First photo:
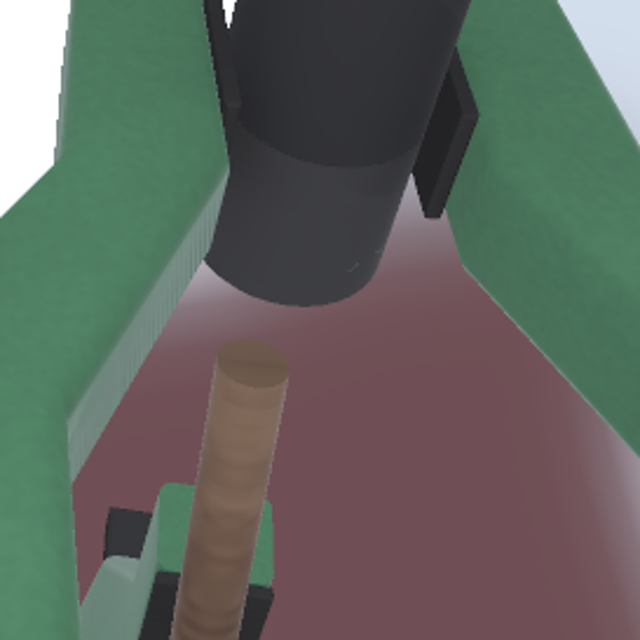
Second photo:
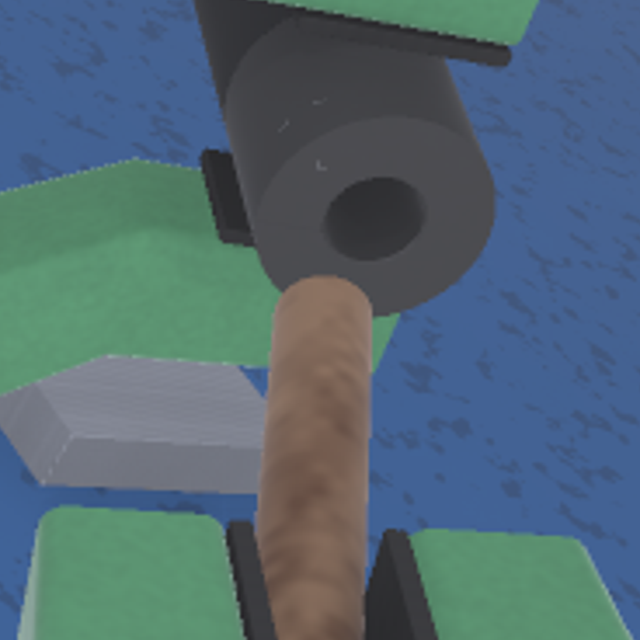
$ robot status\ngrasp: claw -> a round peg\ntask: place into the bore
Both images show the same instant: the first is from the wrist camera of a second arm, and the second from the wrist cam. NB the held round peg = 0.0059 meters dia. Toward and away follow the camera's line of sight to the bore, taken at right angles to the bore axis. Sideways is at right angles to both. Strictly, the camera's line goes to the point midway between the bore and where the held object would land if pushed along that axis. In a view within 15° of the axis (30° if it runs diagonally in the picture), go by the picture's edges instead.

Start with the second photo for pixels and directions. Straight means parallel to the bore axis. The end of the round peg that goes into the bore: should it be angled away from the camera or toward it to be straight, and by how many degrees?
Toward the camera, 7°

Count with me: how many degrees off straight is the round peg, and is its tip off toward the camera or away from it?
7 degrees, away from the camera.

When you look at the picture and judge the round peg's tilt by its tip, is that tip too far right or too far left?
The tip is too far right.

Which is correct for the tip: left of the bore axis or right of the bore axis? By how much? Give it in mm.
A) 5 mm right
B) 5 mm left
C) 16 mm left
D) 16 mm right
B

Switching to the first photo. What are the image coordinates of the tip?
(253, 362)

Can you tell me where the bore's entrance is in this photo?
(283, 230)

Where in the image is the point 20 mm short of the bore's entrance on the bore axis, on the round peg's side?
(238, 386)

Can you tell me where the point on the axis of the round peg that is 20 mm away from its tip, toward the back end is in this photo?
(220, 542)

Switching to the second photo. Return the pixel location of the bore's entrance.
(374, 221)

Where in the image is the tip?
(322, 317)

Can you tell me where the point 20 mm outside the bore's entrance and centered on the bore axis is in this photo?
(436, 410)

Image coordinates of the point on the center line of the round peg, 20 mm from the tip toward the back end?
(311, 509)

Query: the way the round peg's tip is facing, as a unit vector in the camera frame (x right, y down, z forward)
[0.21, -0.60, 0.77]

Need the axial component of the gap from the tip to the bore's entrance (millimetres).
10

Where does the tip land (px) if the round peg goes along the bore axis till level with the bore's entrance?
(296, 223)

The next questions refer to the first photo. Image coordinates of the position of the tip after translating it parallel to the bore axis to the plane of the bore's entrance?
(278, 277)
